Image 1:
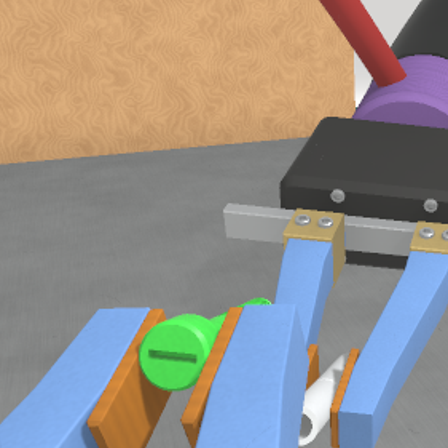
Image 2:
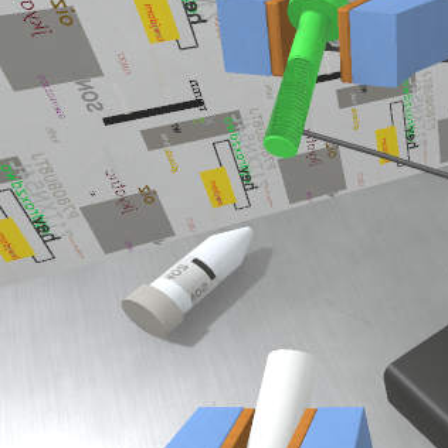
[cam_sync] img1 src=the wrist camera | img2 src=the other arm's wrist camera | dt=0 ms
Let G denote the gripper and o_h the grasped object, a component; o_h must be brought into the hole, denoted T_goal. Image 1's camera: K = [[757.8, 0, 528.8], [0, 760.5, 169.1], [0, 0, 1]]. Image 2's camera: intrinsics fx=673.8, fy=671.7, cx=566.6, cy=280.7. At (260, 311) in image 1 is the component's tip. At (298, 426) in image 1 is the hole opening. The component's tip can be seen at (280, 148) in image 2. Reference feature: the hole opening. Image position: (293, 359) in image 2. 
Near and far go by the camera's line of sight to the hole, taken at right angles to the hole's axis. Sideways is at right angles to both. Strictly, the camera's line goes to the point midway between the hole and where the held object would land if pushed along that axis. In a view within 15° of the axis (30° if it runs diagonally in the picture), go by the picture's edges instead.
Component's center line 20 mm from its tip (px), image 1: (222, 330)
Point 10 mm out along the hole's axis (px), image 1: (286, 440)
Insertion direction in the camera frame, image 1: [-0.02, 0.01, 1.00]
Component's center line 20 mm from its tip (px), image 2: (302, 68)
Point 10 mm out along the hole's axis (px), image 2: (303, 315)
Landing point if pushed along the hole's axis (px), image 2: (244, 279)
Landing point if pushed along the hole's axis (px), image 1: (297, 291)

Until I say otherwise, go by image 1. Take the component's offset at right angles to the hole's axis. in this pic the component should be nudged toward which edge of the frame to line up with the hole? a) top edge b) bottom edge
b

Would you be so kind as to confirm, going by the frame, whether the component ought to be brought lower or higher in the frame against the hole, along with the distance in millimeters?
Lower, 33.2 mm

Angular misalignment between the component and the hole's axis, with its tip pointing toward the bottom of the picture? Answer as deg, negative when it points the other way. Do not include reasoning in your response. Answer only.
0

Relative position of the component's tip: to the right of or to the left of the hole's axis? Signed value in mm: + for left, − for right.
0.4

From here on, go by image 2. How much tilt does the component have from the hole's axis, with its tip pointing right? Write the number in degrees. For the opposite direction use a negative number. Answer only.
-1
